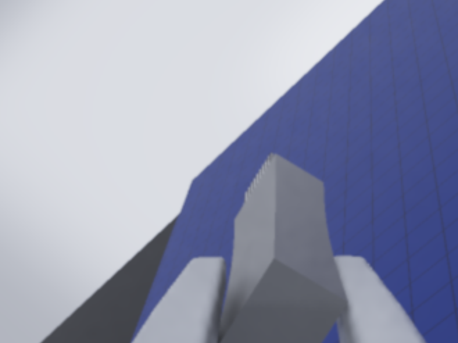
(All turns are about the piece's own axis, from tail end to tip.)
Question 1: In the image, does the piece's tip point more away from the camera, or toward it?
away

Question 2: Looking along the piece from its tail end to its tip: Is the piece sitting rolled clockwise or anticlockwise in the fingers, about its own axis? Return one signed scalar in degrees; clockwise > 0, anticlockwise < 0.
32

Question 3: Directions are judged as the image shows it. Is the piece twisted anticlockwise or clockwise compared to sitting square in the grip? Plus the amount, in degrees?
32 degrees clockwise

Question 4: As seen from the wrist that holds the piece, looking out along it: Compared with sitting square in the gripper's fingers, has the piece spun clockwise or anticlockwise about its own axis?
clockwise
